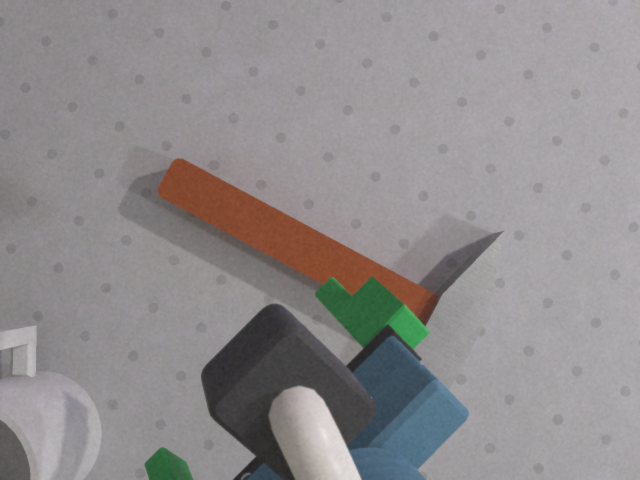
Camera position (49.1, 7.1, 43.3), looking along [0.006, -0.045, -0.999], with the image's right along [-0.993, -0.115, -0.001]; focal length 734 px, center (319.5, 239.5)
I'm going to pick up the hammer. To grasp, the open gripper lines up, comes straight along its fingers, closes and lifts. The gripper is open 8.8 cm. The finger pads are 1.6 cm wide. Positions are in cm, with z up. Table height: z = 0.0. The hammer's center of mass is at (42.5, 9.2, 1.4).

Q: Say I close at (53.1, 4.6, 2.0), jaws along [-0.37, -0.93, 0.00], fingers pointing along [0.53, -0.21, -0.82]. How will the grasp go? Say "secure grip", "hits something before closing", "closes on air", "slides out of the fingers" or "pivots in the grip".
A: pivots in the grip
